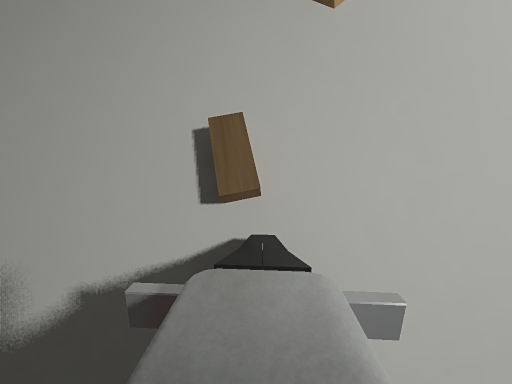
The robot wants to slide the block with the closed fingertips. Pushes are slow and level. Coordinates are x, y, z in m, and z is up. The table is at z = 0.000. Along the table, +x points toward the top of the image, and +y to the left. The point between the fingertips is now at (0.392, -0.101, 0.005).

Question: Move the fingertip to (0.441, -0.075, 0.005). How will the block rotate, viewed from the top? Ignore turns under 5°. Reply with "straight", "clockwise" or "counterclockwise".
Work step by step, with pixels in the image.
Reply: The push goes from (262, 246) to (225, 176).
In the image, it goes mostly up.
The center of mass is at (233, 155).
The push's line passes left of the center of mass.
Pushing up, left of the center of mass, turns it clockwise.
Answer: clockwise

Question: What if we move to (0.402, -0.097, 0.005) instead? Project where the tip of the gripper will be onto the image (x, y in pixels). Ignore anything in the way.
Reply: (256, 230)

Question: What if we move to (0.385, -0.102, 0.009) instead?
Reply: (264, 258)
